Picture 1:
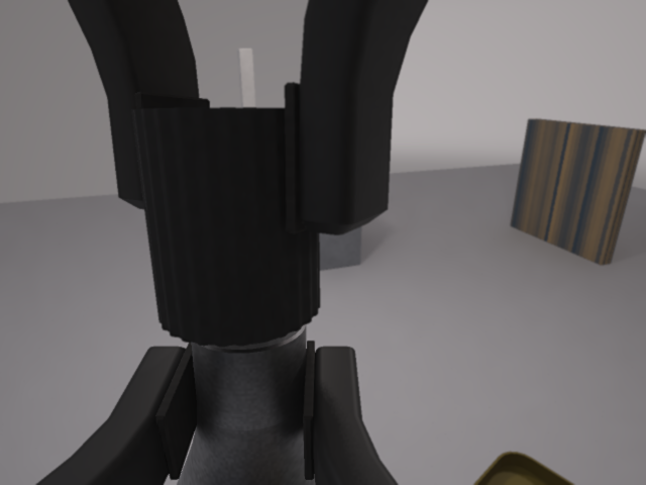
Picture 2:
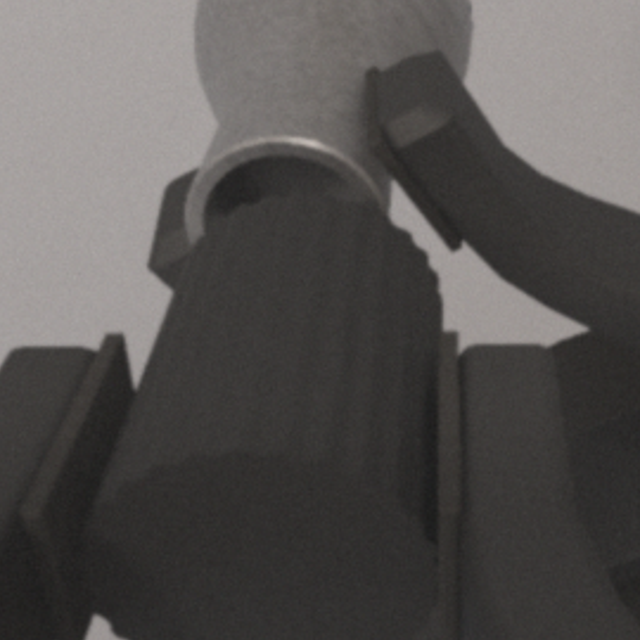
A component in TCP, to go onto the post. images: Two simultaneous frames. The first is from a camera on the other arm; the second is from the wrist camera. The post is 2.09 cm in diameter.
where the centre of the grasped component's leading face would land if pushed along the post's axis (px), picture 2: (318, 268)
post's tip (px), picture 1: (249, 321)
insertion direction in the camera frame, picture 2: [-0.01, -0.46, 0.89]
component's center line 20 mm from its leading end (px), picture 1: (234, 186)
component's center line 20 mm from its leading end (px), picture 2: (283, 459)
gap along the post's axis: 0.57 cm
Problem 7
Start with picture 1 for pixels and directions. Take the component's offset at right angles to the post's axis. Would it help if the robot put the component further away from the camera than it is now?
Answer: Yes
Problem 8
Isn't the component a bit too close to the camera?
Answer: Yes
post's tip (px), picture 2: (286, 227)
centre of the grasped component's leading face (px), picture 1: (242, 306)
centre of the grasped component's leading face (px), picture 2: (312, 302)
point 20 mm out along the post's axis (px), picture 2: (253, 359)
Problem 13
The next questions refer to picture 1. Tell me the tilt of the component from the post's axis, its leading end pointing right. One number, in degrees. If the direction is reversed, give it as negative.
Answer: 1
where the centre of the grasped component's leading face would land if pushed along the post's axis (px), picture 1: (243, 337)
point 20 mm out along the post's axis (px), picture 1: (244, 214)
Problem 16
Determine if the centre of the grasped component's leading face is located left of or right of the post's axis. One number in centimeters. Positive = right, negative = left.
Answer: -0.11
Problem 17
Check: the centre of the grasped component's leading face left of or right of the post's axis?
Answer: left
